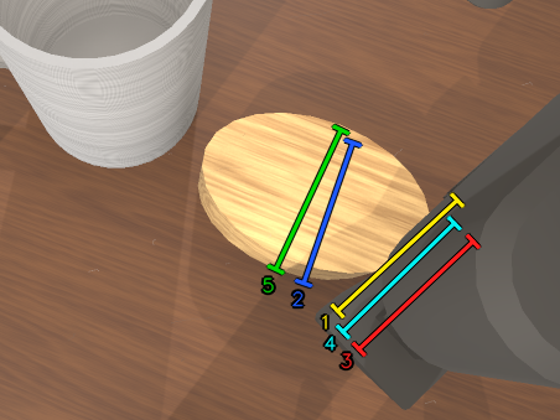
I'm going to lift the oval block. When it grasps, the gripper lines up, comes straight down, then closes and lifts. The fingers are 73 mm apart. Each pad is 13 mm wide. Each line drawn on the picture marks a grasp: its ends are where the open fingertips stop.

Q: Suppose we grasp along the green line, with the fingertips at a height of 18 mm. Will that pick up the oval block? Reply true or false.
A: true
